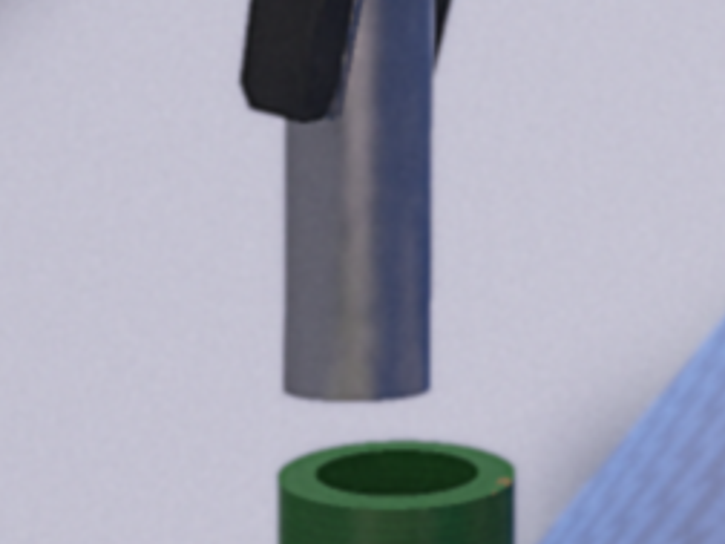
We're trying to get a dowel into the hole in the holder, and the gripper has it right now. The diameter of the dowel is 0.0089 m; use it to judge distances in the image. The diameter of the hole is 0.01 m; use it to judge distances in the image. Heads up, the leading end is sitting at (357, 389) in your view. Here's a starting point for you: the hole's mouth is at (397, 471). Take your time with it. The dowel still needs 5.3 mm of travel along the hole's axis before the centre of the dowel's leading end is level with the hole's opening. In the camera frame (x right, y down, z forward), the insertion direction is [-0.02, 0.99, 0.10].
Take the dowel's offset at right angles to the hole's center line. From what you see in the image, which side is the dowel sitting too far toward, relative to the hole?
The left

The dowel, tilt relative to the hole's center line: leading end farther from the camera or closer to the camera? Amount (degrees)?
3.7° closer

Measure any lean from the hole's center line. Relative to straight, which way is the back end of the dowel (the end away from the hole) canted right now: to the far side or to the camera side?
Far side
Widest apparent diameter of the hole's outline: 165 px
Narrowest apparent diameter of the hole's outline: 48 px
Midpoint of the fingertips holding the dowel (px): (339, 104)
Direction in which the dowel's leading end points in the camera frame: [-0.01, 1.00, 0.03]
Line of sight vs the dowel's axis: 79.7°
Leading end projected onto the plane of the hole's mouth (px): (356, 475)
